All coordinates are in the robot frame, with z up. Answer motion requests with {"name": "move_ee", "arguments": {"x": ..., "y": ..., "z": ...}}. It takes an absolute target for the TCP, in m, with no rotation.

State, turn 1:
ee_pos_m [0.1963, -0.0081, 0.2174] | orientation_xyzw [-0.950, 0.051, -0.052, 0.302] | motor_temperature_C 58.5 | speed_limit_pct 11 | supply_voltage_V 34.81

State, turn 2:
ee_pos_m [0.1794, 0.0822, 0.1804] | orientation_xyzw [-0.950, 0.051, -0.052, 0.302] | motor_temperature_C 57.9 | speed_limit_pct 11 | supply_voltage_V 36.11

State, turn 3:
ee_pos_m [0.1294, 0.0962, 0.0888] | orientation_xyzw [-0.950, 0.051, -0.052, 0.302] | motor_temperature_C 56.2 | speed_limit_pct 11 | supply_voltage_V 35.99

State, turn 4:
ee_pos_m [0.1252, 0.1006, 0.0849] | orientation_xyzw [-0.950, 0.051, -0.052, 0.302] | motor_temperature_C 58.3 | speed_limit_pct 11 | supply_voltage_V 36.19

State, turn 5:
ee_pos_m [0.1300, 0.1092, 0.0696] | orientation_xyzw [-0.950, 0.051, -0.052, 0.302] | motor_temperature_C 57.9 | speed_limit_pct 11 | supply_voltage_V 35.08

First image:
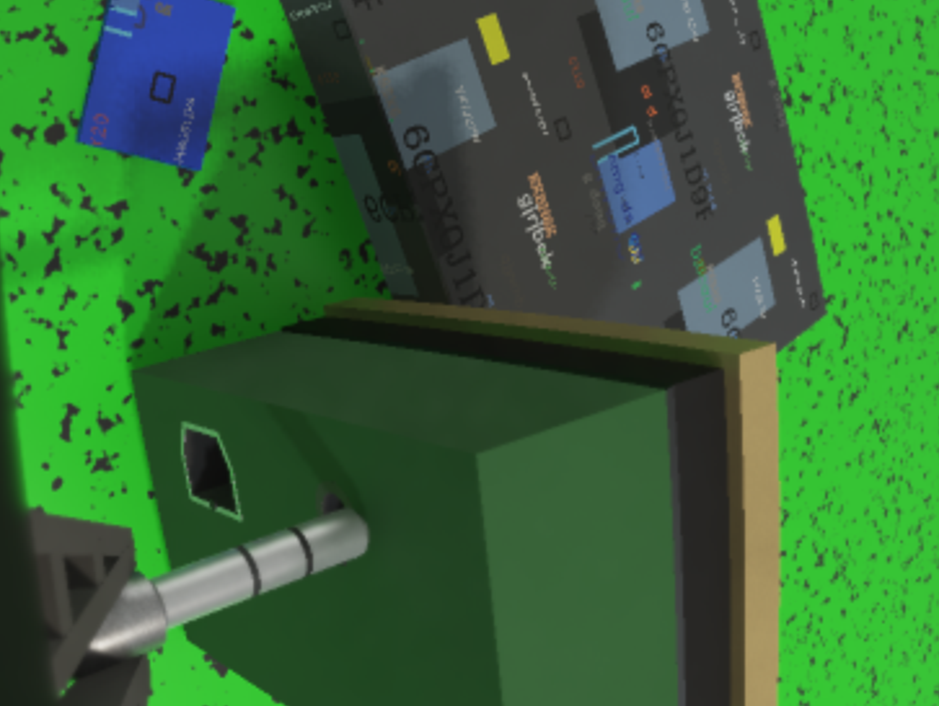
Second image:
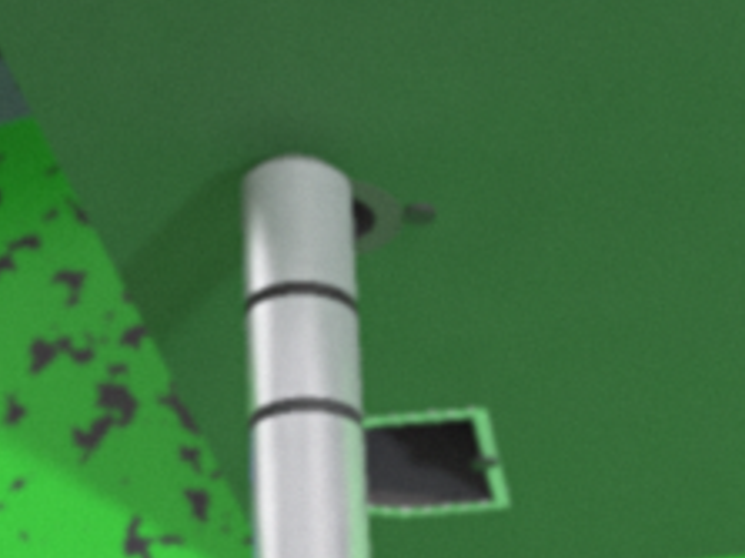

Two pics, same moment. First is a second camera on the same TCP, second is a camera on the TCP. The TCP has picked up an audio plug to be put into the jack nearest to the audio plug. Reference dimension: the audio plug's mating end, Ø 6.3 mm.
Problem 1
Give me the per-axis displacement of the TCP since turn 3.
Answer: [0.0006, 0.0130, -0.0192]

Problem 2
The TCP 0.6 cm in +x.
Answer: {"name": "move_ee", "arguments": {"x": 0.1360, "y": 0.1092, "z": 0.0696}}
